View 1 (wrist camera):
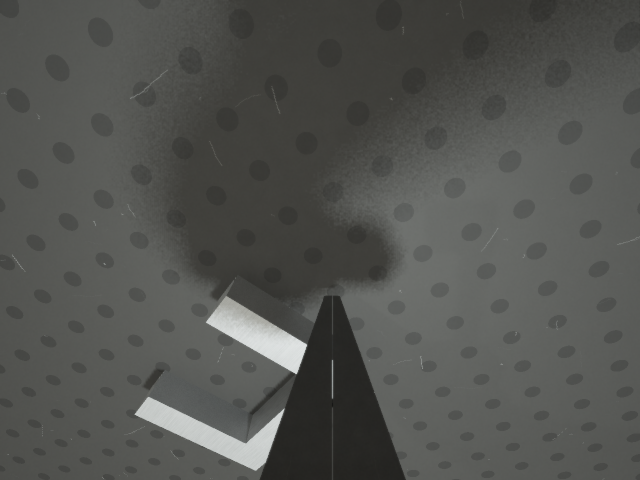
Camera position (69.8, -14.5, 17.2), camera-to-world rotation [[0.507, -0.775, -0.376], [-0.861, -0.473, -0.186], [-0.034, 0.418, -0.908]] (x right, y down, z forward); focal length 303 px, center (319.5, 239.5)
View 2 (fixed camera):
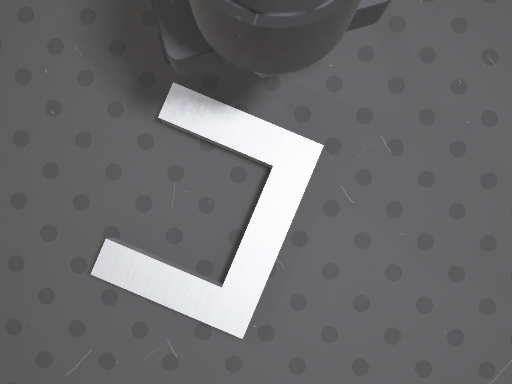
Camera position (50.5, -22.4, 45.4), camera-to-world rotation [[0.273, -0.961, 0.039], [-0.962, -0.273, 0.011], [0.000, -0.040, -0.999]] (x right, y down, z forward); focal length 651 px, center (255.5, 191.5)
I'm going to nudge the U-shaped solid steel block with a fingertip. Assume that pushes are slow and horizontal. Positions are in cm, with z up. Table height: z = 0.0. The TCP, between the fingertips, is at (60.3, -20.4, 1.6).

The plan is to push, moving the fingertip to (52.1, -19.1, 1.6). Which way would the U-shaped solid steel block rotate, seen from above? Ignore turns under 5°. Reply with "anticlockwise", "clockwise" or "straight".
anticlockwise
